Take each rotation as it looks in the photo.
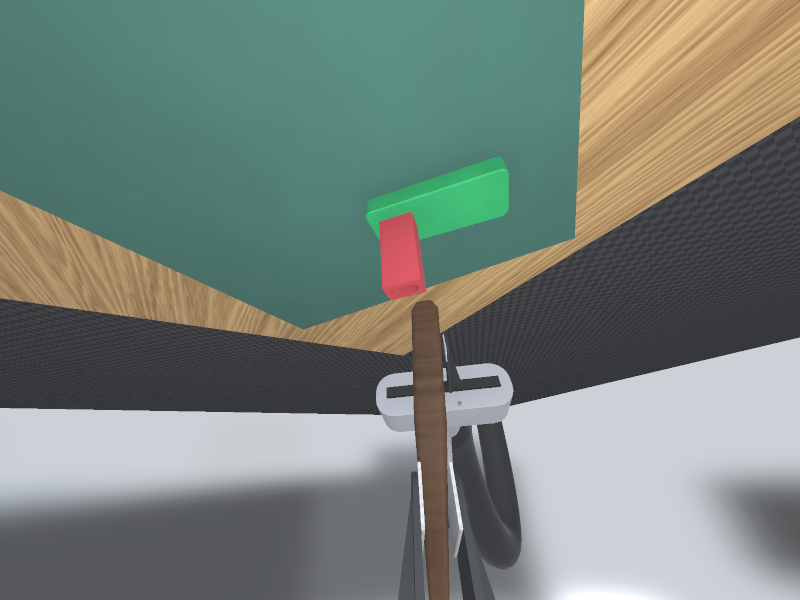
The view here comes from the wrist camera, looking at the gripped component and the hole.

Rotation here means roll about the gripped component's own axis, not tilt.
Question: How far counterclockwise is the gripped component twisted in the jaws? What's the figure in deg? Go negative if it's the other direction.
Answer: 17
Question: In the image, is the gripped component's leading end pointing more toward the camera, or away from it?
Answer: Away
